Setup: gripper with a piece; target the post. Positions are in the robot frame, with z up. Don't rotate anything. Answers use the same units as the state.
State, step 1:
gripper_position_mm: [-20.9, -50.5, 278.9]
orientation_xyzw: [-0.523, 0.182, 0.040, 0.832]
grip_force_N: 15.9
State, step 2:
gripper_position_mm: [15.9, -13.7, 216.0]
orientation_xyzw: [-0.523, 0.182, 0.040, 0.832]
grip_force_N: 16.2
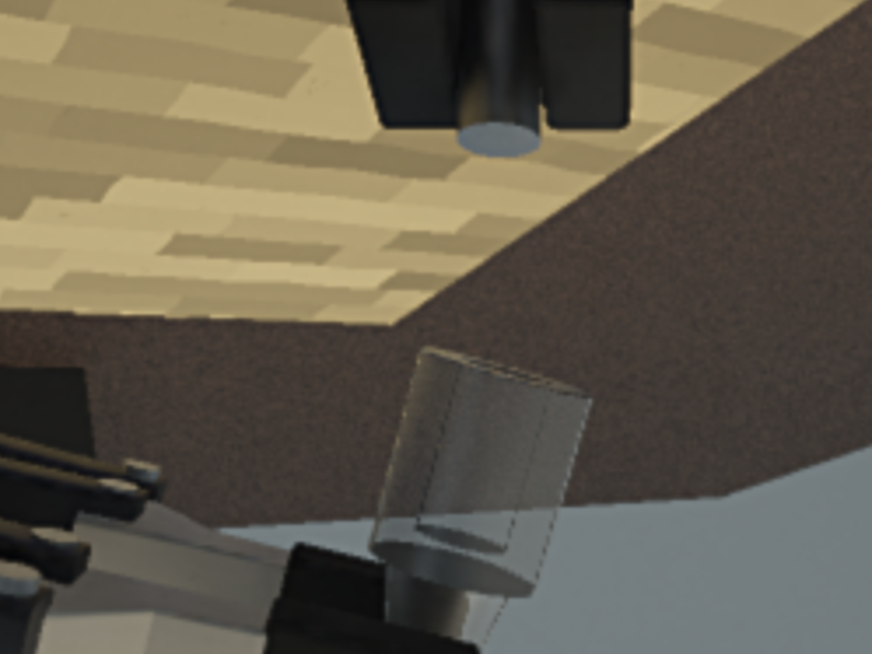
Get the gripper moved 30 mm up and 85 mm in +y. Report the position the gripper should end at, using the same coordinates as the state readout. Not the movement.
[15.9, 71.3, 246.0]
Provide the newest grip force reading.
16.2 N
